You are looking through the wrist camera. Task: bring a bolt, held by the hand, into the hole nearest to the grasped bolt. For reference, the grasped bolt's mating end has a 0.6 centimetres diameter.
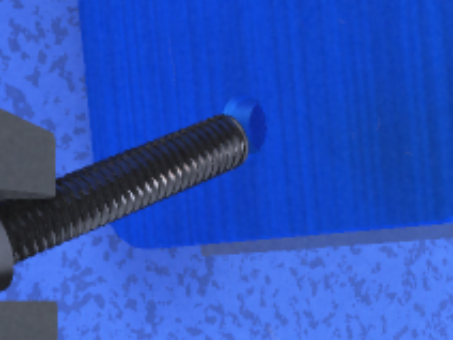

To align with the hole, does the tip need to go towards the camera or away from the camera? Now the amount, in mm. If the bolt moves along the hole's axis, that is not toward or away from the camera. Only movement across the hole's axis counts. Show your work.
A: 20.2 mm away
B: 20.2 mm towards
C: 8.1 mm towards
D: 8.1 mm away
Tip at (230, 140), hole at (243, 127)
Gap along the axis ≈ 9.1 mm
Pushed straight in, it lands at (293, 138)
Its miss has a component of 49.6 px towards the camera
Scale that way ≈ 6.12 px/mm
Offset = 49.6 / 6.12 = 8.1 mm
=> D

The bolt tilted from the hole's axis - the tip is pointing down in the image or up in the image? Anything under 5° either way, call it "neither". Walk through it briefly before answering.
Tip at (230, 140)
20 mm back along its center line: (81, 201)
If it were straight, that would be at (69, 144)
The difference has a component of 57.4 px down in the image
At about 10.69 px/mm, that's 57.4 / 10.69 = 5.4 mm
Its rear end leans asin(5.4 / 20) = 16° that way, so its tip points up in the image
=> up

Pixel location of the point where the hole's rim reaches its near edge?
(262, 126)

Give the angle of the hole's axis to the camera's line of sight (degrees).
48°

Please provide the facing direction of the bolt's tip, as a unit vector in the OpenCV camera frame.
[0.71, -0.36, 0.60]

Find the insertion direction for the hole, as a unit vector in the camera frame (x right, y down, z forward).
[0.77, -0.10, 0.64]

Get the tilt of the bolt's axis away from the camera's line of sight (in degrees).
49°

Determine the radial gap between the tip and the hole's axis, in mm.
8.2 mm
